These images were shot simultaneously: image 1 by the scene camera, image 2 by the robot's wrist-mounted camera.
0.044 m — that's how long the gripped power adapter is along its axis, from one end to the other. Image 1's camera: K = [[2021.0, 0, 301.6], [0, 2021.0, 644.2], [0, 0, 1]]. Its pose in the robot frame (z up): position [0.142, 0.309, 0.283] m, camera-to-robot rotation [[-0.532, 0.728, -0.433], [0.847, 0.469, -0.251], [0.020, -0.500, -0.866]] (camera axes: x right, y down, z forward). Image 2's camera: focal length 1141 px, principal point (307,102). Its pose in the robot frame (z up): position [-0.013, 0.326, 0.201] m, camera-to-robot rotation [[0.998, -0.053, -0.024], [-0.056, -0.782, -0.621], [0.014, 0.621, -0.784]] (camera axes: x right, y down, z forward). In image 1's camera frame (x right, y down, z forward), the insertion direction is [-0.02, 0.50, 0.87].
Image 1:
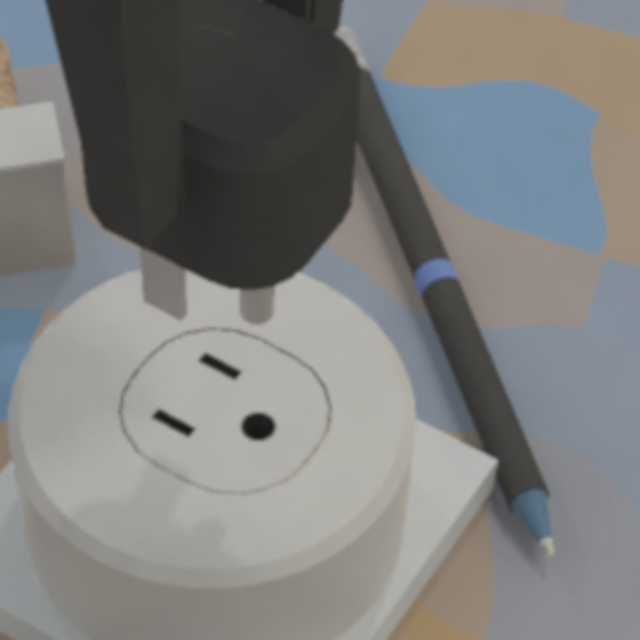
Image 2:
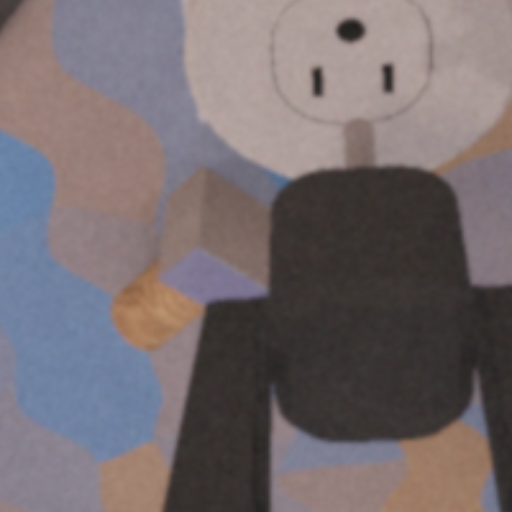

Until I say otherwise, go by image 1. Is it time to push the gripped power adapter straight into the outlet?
Yes. It's lined up and straight, so push it straight in.
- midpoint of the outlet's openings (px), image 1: (225,409)
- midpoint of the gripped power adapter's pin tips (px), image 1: (221,295)
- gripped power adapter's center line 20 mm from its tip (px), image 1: (219,195)
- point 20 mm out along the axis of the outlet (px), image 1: (223,324)
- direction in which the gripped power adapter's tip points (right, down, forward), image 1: [-0.02, 0.50, 0.86]
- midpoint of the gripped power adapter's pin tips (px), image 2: (359,155)
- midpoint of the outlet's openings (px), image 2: (351,57)
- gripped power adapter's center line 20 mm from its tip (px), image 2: (365,245)
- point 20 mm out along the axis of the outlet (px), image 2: (357,129)
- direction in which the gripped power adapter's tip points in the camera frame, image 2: [-0.01, -0.62, 0.78]
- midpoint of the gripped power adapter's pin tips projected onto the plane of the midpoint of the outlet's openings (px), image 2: (352,58)
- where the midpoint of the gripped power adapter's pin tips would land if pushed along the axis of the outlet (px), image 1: (224,408)
